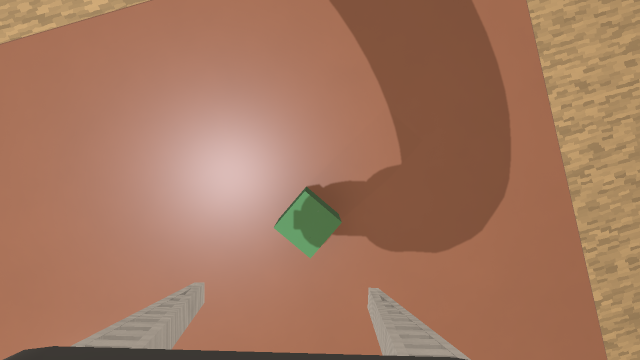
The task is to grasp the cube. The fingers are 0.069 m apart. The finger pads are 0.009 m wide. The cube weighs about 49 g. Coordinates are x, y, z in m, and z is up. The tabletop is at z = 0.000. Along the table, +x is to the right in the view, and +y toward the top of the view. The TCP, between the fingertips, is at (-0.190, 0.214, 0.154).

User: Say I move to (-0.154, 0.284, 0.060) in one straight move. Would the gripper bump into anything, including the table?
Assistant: No.
